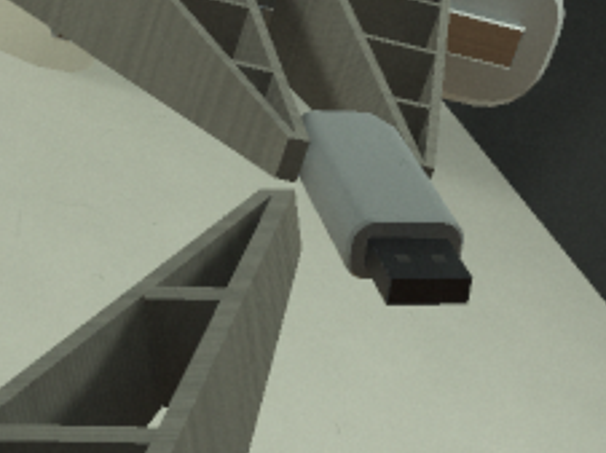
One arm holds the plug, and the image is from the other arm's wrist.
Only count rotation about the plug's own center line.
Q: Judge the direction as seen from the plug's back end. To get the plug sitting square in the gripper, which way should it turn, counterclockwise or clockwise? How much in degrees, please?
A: Counterclockwise, 11°
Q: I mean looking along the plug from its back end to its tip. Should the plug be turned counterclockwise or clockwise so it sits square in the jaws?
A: Counterclockwise
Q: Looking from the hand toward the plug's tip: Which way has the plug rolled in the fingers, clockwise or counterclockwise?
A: Clockwise
